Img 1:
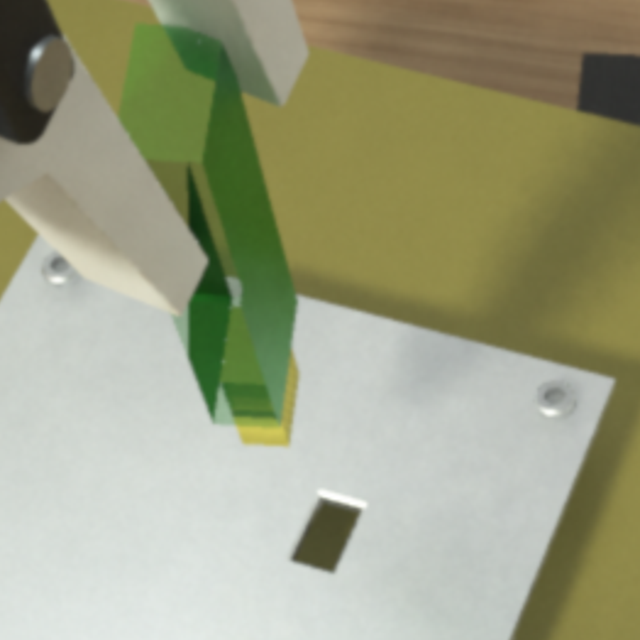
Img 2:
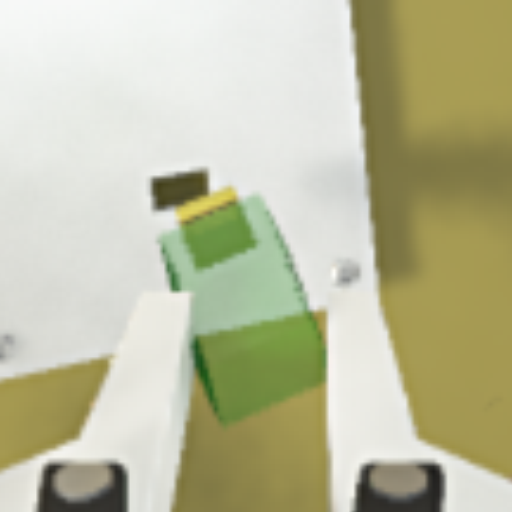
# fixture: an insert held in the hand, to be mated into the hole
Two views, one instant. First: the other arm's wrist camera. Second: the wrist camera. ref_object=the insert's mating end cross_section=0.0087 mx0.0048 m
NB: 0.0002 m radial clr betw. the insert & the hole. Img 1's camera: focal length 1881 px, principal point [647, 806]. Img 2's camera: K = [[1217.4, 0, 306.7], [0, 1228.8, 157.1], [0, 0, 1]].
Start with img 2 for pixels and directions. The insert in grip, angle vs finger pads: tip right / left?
left
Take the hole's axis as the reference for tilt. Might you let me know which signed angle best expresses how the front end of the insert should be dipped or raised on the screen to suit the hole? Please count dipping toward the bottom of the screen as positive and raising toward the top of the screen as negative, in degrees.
+3°
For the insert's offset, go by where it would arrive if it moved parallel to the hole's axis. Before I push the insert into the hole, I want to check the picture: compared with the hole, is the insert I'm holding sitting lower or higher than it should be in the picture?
higher
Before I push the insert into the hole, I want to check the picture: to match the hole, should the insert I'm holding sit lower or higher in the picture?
lower
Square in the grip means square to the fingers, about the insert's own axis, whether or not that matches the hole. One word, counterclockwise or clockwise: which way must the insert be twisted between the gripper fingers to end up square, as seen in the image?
clockwise
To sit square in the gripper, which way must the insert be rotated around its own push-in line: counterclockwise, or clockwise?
It must be rotated clockwise, by 20 degrees.
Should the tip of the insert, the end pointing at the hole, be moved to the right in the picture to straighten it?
No
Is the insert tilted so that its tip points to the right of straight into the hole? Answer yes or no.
yes
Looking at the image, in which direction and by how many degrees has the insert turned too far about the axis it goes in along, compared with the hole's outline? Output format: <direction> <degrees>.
counterclockwise 15
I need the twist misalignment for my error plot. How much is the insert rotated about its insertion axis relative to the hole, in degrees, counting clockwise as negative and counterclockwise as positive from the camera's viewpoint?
15°
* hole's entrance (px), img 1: [326, 531]
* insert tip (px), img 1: [271, 410]
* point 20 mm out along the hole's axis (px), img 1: [295, 425]
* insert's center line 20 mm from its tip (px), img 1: [234, 296]
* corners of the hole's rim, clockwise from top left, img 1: [320, 493], [362, 505], [332, 570], [289, 558]
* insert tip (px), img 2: [209, 210]
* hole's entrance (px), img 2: [181, 191]
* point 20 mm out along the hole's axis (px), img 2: [206, 231]
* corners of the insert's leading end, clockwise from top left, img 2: [176, 208], [231, 184], [243, 213], [188, 236]
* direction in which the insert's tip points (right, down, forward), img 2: [-0.20, -0.31, 0.93]
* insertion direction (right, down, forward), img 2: [-0.27, -0.26, 0.93]
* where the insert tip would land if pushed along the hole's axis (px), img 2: [184, 171]
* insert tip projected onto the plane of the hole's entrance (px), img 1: [304, 518]
